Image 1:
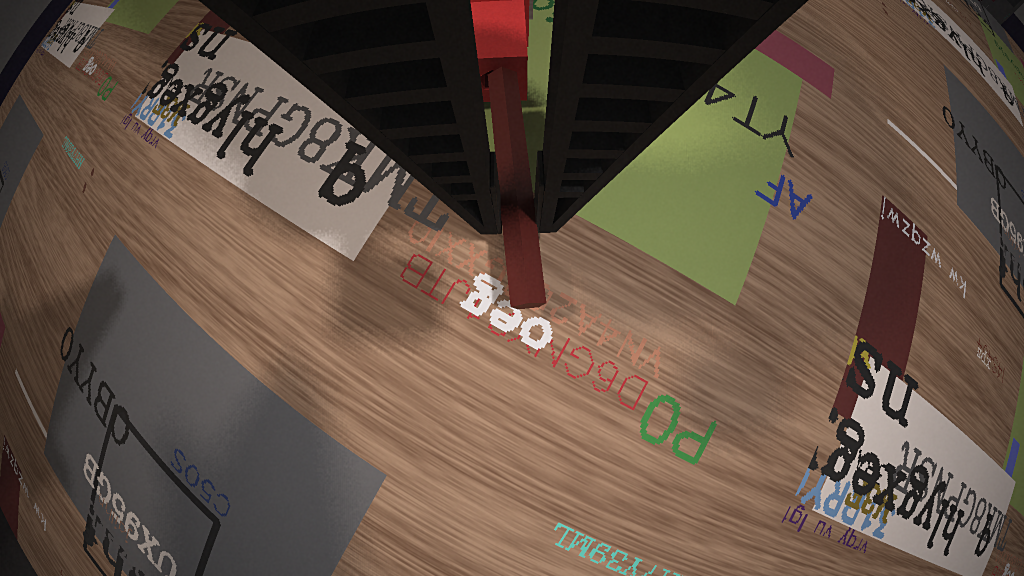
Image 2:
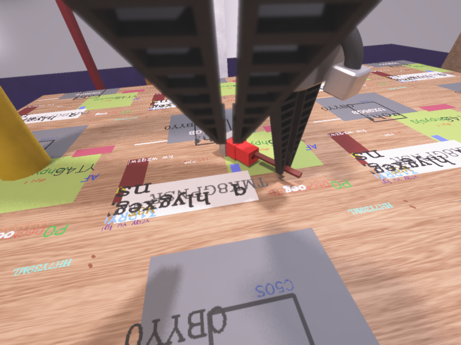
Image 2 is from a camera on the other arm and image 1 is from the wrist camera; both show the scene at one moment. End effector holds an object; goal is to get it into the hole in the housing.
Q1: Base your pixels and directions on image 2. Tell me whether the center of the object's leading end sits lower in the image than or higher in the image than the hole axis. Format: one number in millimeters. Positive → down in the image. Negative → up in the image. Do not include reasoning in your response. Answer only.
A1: -6.2
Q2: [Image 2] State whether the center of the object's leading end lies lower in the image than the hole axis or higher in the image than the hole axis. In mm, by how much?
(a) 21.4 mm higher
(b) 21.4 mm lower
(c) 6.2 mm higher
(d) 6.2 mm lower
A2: c
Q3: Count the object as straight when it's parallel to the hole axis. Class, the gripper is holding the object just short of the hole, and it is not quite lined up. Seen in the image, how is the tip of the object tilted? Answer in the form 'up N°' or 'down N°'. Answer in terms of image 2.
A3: down 2°
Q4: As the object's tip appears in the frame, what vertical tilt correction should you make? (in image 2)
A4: Tip tilted up
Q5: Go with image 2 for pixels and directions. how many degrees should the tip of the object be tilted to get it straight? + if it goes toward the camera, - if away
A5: -3°
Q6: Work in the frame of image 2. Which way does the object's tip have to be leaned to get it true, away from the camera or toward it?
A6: Away
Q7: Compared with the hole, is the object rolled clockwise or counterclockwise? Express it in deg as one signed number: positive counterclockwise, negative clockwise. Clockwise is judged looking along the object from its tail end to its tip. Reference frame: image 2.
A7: 0
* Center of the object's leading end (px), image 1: (502, 76)
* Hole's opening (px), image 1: (493, 80)
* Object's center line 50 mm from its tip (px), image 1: (517, 210)
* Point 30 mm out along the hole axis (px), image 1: (493, 152)
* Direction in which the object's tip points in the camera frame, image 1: [-0.11, -0.98, 0.19]
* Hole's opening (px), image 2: (253, 157)
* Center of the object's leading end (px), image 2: (256, 154)
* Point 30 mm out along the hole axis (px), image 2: (268, 164)
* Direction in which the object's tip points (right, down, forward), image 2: [-0.71, -0.43, 0.56]
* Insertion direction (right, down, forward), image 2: [-0.66, -0.45, 0.60]
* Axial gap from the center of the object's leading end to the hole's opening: 2.5 mm
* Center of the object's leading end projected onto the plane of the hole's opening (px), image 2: (255, 153)
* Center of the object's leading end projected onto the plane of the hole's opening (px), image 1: (502, 70)
